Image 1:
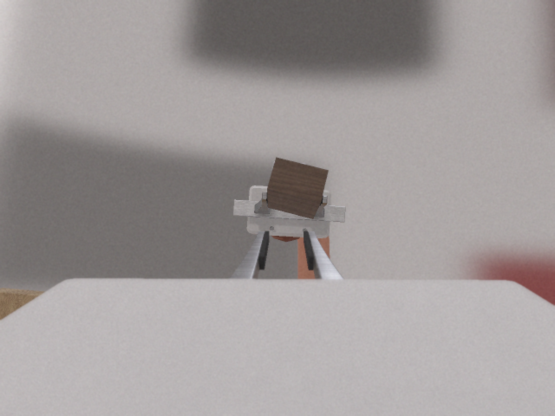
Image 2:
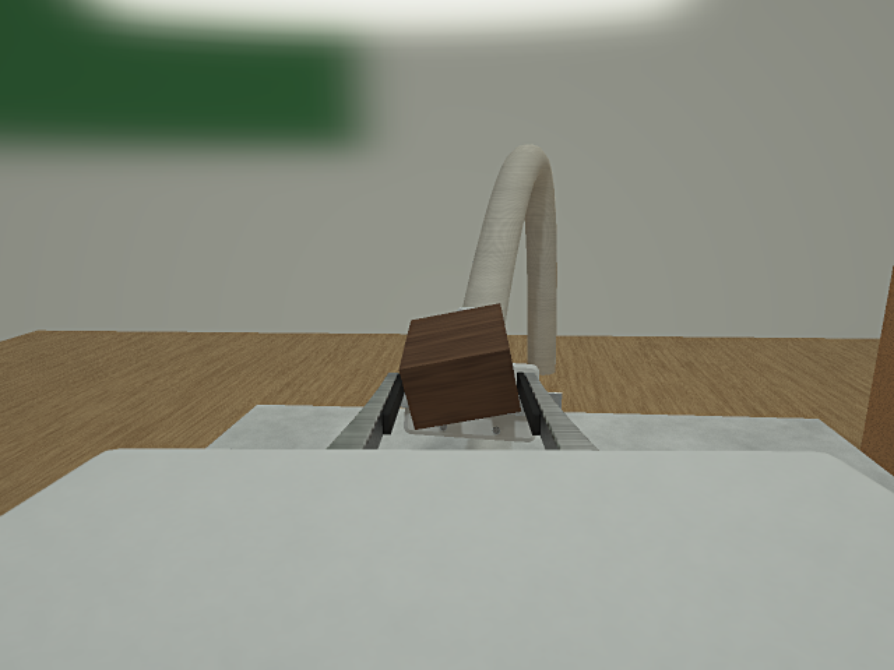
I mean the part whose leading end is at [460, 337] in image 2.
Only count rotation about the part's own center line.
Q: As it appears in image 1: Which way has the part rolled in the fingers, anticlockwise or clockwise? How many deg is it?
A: clockwise, 11.3°

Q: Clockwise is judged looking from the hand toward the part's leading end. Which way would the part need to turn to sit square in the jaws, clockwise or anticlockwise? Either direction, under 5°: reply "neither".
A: clockwise
